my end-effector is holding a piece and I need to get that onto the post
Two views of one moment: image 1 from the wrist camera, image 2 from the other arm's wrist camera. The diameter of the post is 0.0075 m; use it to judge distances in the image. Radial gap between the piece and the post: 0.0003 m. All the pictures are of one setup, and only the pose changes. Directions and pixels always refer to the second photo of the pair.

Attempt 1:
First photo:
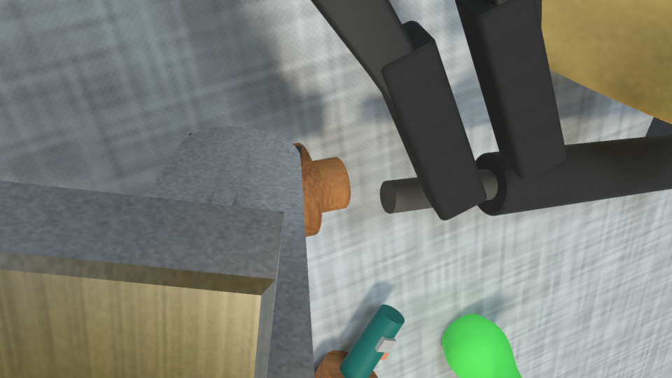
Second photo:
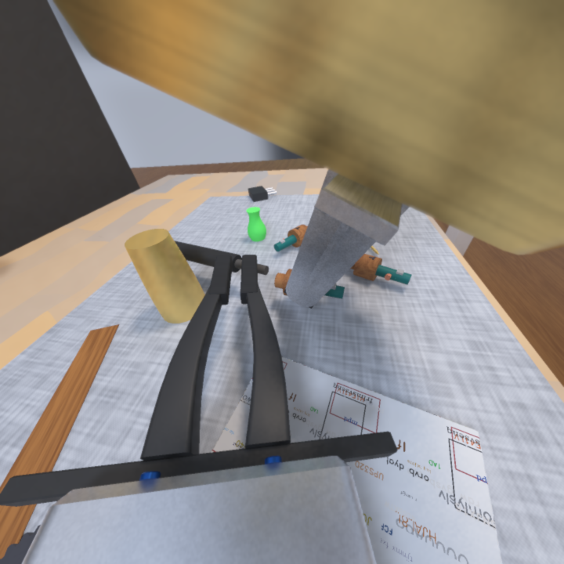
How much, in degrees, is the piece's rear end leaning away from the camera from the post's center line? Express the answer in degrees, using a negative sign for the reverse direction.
6

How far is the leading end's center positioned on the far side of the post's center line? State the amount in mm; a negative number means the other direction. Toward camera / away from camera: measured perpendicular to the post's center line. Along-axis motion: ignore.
3.3

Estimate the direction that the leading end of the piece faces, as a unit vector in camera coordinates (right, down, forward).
[-0.94, -0.18, 0.29]

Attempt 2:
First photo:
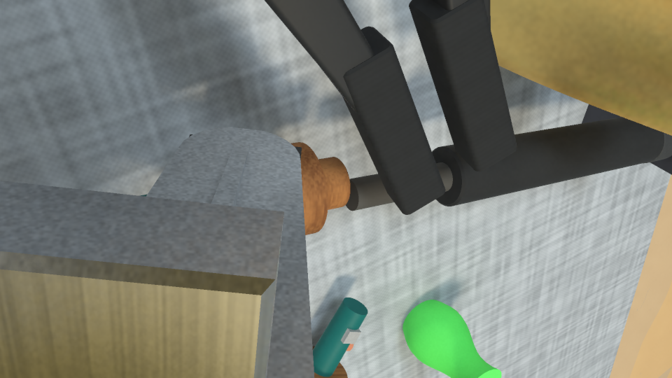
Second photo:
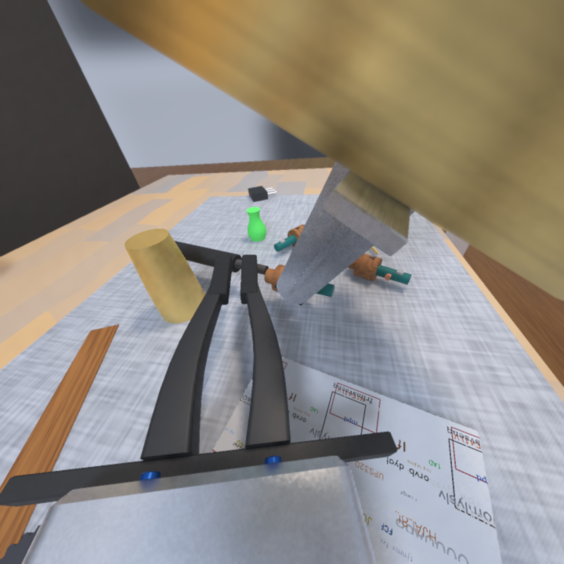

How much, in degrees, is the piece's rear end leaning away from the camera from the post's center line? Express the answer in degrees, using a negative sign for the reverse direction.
0

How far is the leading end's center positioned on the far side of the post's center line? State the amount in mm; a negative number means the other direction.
-0.5

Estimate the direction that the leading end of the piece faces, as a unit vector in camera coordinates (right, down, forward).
[-0.90, -0.22, 0.37]
